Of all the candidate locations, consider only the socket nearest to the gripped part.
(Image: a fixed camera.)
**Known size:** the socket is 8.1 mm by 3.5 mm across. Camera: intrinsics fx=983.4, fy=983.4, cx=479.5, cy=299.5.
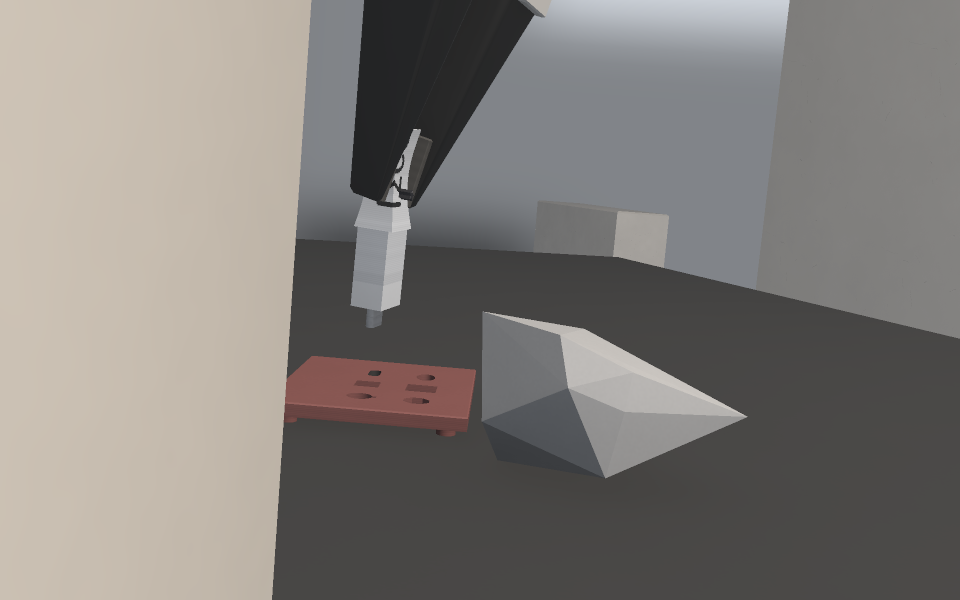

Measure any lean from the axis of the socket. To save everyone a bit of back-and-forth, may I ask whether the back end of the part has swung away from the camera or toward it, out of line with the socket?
Toward
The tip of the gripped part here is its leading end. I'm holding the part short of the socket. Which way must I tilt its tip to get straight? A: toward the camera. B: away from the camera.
A
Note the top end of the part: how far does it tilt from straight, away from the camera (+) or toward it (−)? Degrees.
-4°
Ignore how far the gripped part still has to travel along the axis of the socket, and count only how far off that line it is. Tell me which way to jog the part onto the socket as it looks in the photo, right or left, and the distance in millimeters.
Right, 1.3 millimeters
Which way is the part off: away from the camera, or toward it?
toward
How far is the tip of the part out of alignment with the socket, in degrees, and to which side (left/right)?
2 degrees, left
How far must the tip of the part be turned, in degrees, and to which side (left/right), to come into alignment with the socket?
2 degrees, right
